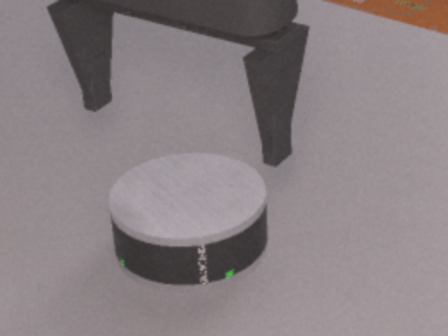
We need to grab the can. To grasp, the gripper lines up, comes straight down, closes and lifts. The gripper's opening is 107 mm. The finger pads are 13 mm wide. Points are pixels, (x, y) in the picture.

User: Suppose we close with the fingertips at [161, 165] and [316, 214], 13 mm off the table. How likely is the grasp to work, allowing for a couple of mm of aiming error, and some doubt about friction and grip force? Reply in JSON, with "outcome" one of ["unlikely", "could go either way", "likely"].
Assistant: {"outcome": "unlikely"}
